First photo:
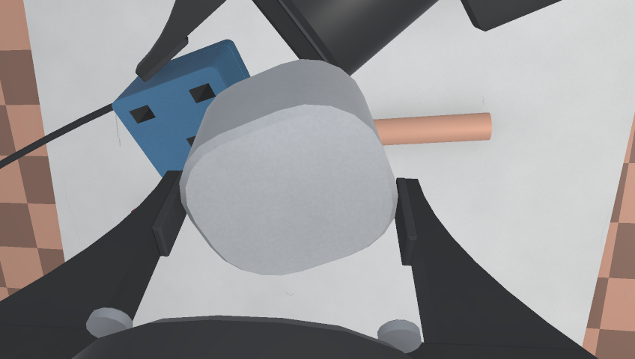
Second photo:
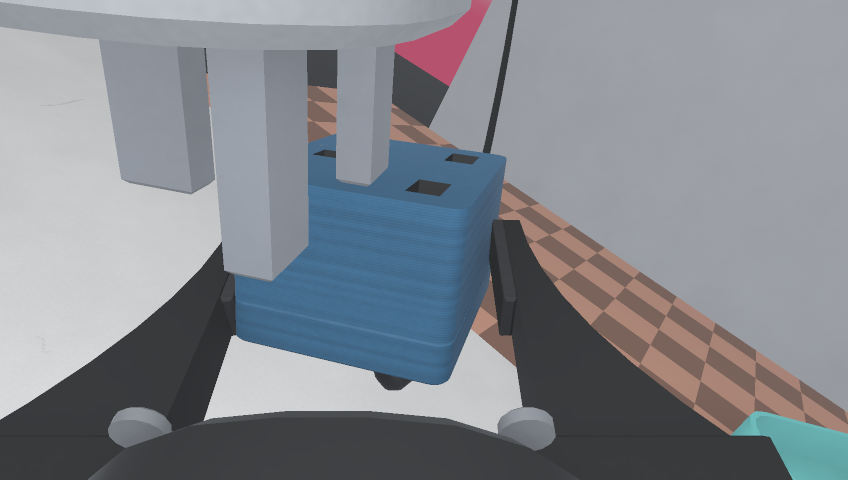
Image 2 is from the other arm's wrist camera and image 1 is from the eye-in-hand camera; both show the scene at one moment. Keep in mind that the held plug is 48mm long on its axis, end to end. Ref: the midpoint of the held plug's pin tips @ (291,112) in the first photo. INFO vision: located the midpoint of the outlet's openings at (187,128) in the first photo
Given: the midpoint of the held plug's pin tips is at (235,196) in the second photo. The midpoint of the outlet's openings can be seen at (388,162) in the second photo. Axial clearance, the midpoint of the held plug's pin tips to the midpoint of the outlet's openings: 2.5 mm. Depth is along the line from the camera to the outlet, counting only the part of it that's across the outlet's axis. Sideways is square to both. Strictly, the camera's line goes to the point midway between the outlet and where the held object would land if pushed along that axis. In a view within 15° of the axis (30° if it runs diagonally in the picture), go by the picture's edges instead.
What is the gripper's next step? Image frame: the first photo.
Swing the held plug's rear end 4° to the left and 5° away from the viewer, pivoting on its leading end. Shift the held plug 28 mm to the left and 22 mm away from the viewer. Then push it straight in.
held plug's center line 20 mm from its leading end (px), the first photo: (291,143)
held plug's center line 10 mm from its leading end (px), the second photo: (228,95)
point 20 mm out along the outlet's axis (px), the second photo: (398,26)
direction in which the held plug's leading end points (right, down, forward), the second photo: [-0.08, 0.89, 0.44]
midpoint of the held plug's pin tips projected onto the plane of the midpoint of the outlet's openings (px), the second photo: (236,219)
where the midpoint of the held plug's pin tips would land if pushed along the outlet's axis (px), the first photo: (291,108)
